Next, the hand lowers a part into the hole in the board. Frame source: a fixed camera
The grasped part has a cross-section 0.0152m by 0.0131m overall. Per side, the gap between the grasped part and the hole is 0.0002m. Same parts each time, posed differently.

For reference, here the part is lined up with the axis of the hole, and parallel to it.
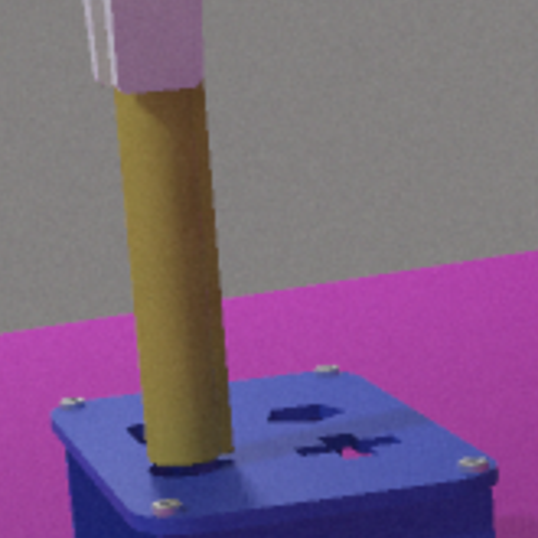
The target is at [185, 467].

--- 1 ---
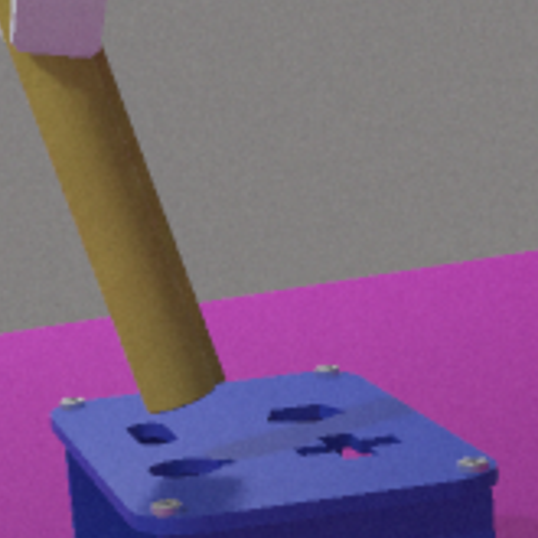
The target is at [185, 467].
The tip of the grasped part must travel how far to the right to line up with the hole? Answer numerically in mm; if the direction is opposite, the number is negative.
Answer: -0.4
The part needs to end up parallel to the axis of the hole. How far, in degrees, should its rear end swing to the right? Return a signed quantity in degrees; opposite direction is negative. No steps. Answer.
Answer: 15
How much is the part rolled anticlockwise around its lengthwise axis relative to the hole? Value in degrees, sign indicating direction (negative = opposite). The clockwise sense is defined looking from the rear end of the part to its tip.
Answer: 13
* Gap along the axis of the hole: 11.6 mm

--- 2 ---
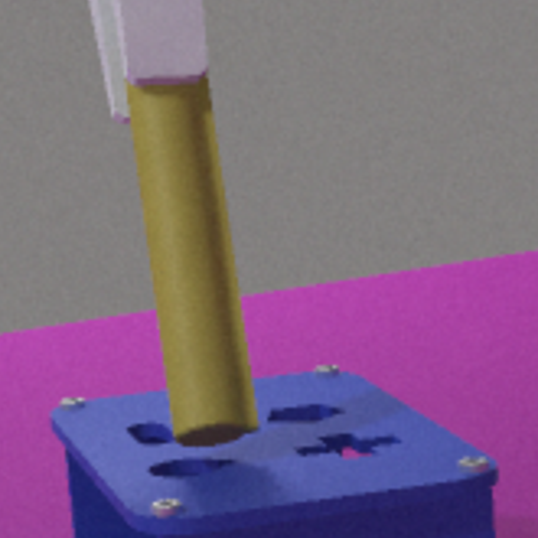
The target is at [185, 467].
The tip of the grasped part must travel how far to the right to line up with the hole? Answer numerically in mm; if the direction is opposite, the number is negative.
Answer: -5.0
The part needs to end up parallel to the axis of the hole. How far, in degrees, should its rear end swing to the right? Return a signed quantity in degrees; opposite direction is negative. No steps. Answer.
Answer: 3
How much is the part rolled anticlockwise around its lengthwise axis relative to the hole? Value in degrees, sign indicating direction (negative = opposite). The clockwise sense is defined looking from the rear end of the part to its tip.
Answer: -13
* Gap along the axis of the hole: 5.0 mm

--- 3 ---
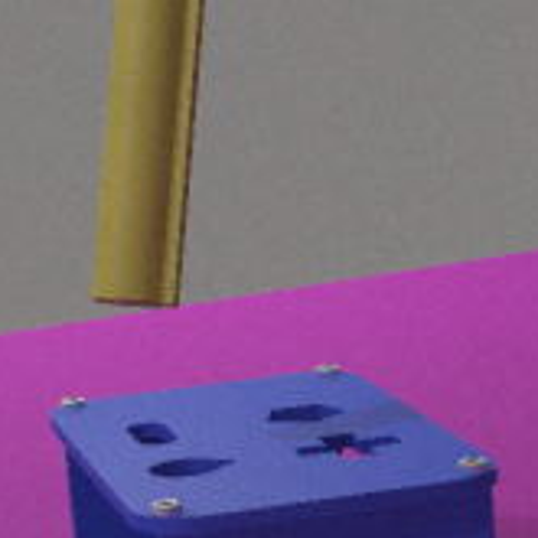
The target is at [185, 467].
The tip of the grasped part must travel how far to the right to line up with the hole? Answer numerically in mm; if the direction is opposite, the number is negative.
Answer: 7.4
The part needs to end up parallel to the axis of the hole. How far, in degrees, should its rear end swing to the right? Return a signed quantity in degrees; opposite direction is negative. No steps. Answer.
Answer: -10
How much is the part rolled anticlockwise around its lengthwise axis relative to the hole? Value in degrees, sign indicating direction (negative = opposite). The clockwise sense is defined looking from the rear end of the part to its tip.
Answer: -30
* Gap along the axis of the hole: 30.0 mm

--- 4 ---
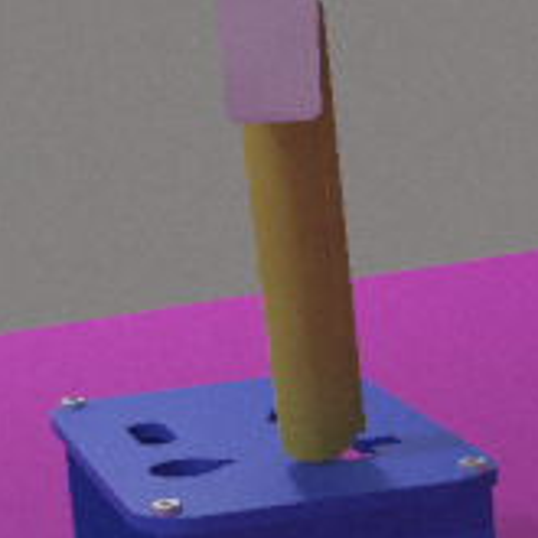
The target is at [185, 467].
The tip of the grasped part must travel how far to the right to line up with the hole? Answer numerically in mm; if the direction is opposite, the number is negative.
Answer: -23.6
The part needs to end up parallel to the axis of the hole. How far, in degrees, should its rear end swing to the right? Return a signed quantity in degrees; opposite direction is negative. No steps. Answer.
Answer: 3
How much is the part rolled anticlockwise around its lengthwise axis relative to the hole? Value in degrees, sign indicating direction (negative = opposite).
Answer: 4
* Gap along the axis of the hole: 3.0 mm

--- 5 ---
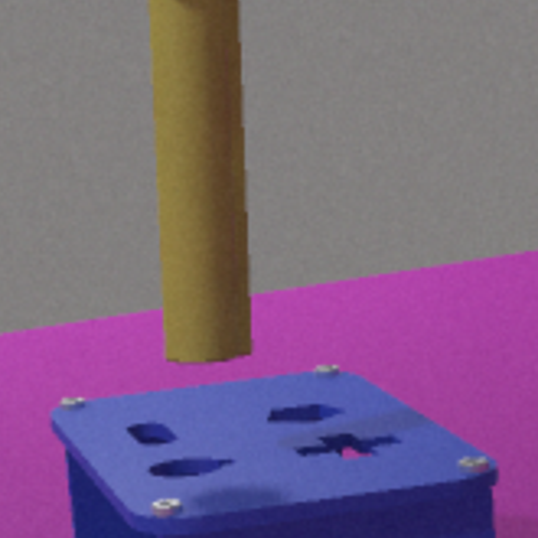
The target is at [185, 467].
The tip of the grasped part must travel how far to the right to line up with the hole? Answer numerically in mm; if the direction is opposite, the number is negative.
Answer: -4.6
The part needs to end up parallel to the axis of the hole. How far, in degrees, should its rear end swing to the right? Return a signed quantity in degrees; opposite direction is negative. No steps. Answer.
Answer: -2
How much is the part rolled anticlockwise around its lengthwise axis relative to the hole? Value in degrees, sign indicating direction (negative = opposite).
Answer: 2
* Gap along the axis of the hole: 19.1 mm
